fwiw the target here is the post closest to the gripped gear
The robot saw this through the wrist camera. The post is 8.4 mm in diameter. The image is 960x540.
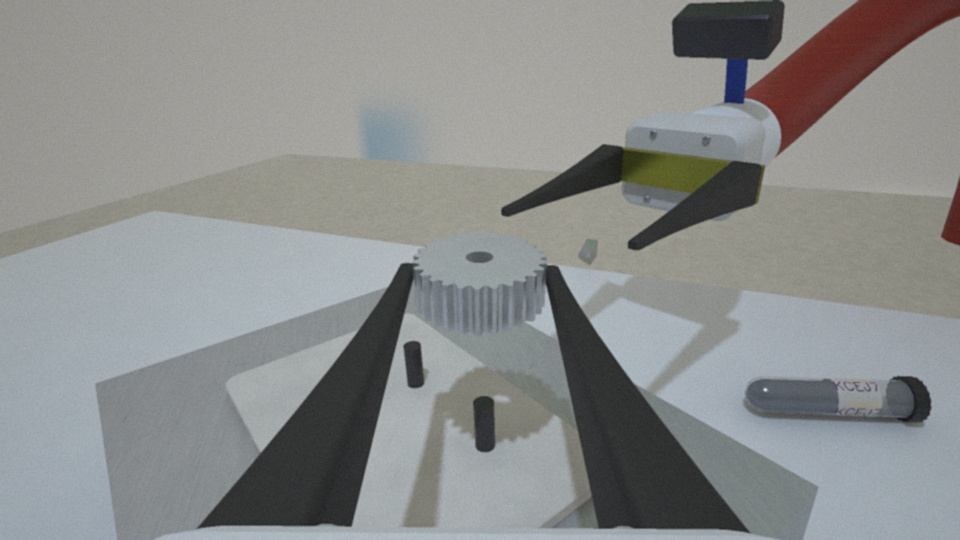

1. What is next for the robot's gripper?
Swing the gripped gear's back end 2.4 deg away from the camera, pivoting on its lower end. Shift the gripped gear 2.8 mm towards the camera. Then push it straight on.
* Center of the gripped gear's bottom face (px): (480,299)
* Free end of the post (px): (483,402)
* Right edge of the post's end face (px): (494,402)
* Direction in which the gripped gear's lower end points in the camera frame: [0.01, 0.90, 0.44]
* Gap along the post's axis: 43.8 mm
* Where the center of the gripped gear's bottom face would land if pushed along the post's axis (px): (484,397)
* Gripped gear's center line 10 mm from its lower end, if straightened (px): (479,274)
